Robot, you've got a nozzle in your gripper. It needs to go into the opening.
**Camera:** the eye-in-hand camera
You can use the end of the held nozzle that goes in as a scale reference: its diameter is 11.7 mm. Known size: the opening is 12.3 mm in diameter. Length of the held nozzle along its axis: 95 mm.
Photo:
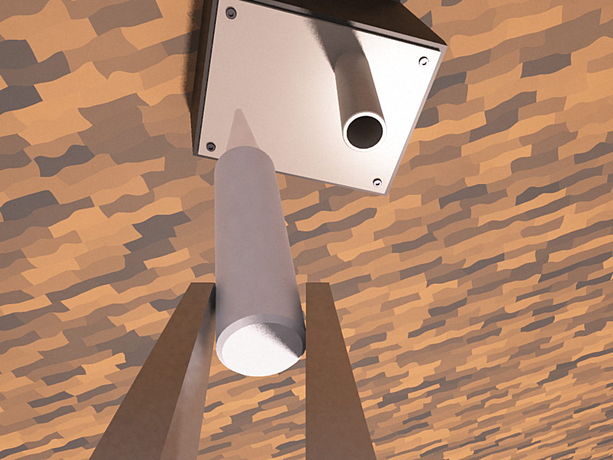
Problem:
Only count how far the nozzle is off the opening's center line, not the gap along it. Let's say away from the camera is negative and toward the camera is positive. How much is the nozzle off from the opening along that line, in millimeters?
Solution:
+10 mm

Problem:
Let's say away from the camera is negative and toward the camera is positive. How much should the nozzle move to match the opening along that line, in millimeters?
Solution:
-10 mm

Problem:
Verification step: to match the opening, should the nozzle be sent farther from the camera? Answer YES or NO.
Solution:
YES

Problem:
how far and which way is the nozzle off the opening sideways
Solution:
41 mm left

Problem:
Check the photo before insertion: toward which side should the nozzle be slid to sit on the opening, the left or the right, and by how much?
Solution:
The right, 41 mm

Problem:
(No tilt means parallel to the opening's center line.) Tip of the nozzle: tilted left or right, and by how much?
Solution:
Left by 8°
